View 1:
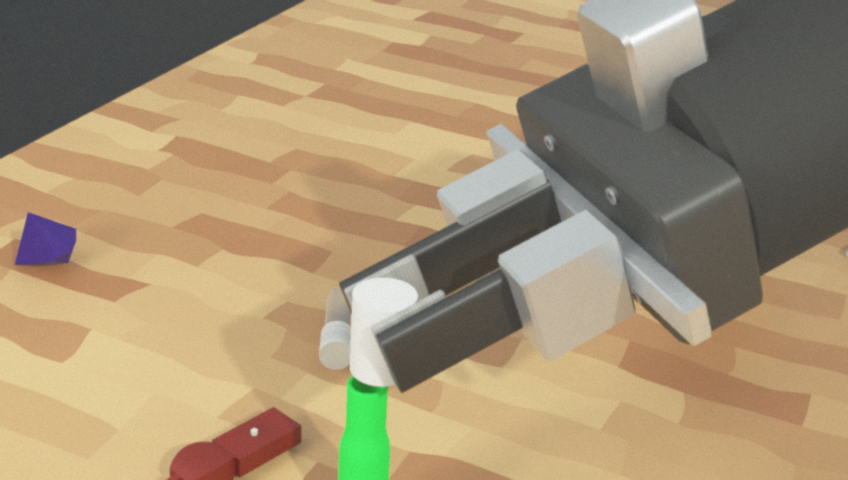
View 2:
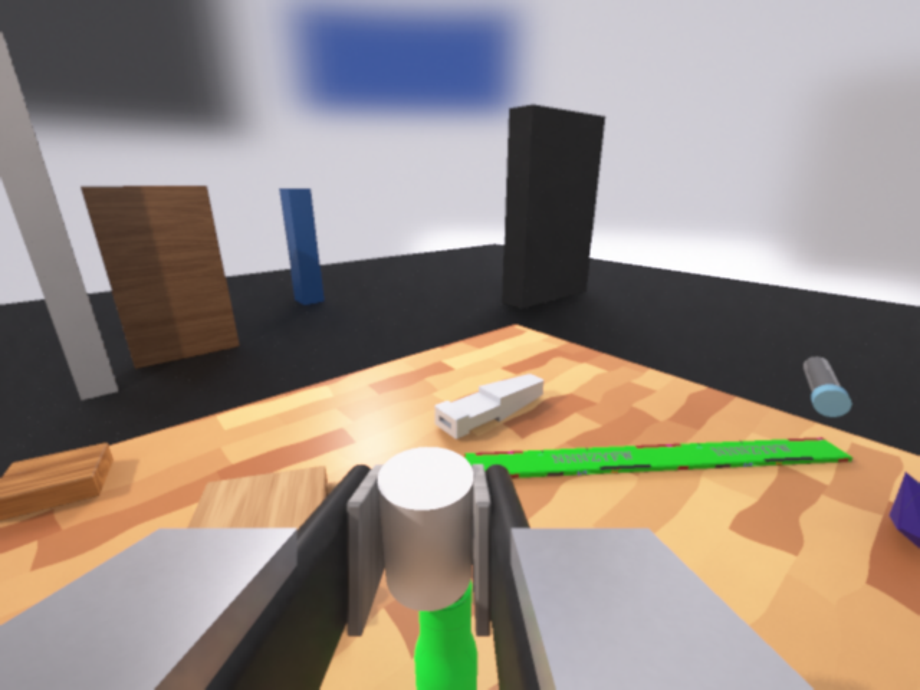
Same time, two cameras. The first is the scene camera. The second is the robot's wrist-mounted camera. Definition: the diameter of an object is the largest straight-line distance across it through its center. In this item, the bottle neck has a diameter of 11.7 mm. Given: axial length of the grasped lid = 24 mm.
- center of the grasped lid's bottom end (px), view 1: (381, 368)
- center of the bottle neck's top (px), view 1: (367, 383)
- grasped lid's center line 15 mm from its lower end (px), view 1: (383, 322)
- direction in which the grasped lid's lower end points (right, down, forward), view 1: [-0.06, 0.87, 0.48]
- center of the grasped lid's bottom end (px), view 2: (429, 571)
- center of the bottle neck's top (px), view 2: (444, 584)
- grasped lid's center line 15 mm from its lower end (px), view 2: (427, 513)
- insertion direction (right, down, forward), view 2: [0.00, 0.93, 0.36]
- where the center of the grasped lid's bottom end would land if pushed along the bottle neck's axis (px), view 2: (429, 595)
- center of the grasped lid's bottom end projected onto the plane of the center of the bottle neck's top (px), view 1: (380, 387)
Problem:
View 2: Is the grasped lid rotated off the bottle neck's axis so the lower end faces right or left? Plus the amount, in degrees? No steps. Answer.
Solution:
0°
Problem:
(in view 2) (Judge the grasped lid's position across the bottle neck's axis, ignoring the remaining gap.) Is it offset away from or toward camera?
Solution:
Toward
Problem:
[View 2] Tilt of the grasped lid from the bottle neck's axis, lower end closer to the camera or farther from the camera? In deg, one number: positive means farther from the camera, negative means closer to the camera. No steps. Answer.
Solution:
0
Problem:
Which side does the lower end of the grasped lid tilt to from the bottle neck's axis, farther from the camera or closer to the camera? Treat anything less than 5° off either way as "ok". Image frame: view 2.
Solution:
ok
